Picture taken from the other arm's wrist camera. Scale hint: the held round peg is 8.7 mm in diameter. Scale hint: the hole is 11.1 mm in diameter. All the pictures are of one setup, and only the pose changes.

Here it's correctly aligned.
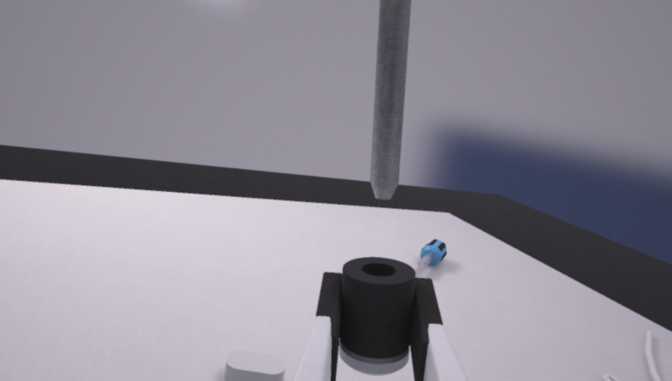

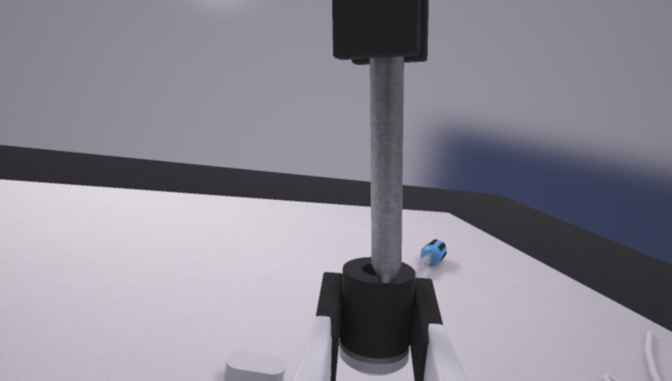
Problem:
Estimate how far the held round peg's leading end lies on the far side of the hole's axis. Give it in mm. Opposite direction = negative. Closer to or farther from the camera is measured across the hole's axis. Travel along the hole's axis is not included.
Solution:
-11
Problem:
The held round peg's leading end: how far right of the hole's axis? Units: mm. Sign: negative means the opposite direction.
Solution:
2
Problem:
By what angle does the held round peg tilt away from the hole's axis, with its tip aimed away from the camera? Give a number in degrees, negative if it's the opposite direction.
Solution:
4
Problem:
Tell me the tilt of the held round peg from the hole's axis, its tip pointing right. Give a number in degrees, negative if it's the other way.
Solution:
3

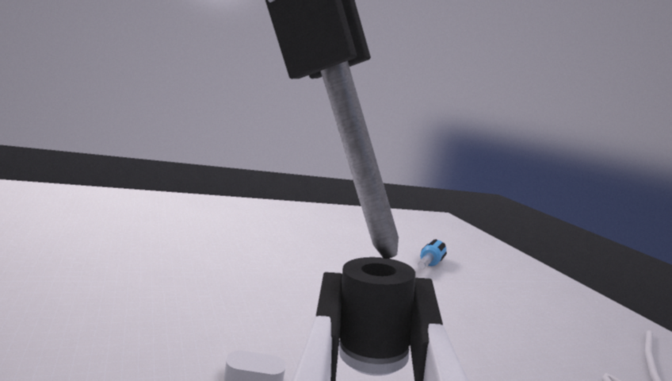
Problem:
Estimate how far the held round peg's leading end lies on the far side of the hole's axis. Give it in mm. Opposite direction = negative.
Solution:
4
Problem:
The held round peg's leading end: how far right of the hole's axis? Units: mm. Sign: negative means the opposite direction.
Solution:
3
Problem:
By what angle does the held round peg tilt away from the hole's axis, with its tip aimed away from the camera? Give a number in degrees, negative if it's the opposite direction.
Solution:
-1
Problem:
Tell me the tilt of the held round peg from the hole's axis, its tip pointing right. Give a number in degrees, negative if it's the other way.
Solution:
19

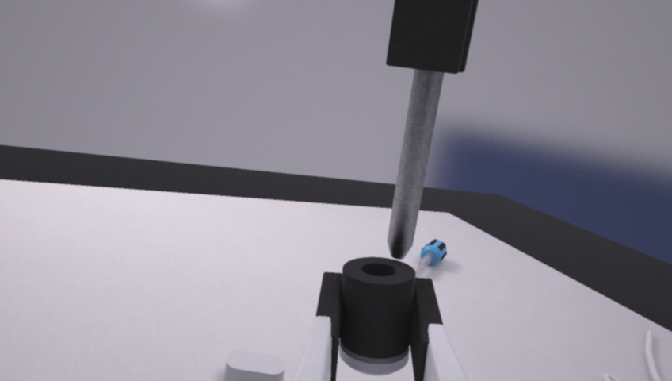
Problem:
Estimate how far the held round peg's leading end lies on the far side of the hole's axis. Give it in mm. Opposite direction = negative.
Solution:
11
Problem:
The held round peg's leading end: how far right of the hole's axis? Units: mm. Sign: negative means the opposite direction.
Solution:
6
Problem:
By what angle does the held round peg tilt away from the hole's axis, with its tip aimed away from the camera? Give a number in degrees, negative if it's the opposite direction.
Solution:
6
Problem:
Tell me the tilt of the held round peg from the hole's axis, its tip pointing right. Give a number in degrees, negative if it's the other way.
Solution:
-5

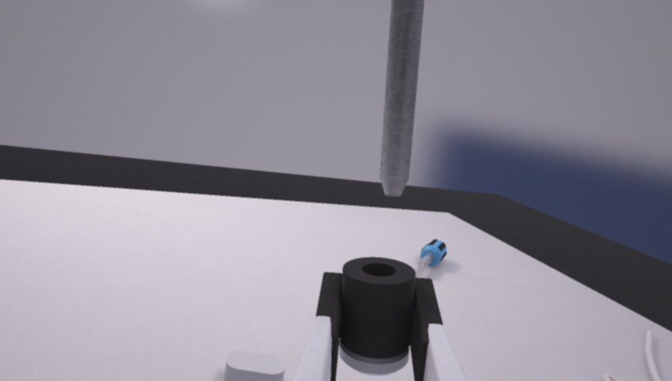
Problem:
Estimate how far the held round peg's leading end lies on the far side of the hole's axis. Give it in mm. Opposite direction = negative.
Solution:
-2
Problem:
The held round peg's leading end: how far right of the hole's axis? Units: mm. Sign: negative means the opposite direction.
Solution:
3
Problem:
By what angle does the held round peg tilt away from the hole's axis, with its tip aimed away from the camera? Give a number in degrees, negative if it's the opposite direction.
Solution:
4
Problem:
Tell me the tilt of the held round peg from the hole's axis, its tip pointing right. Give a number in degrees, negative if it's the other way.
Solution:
-1

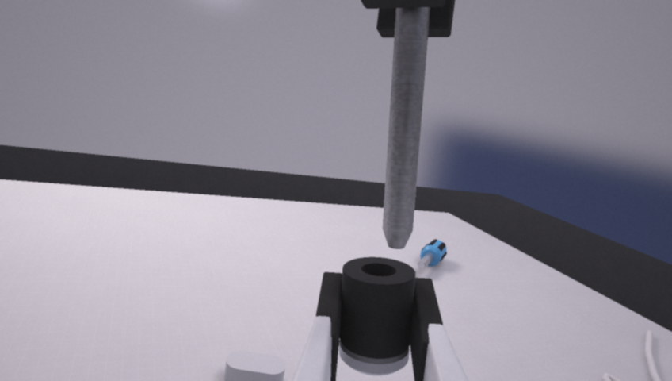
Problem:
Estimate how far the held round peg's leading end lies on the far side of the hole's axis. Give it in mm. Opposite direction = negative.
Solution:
-9
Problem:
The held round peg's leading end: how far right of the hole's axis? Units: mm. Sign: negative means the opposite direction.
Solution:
5
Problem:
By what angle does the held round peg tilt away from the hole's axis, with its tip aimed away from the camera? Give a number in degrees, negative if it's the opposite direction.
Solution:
0
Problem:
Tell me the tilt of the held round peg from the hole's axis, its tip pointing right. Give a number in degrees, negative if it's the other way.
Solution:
0

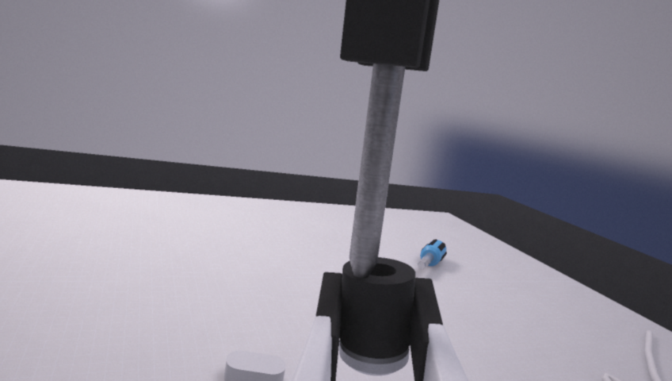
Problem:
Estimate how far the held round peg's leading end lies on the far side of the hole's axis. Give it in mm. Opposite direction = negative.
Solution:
-6
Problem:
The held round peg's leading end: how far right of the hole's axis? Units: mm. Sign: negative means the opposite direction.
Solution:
-5
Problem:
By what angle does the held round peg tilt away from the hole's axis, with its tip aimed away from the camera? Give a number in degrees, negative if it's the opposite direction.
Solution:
1
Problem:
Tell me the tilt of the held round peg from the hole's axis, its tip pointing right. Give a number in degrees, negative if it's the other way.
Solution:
-4
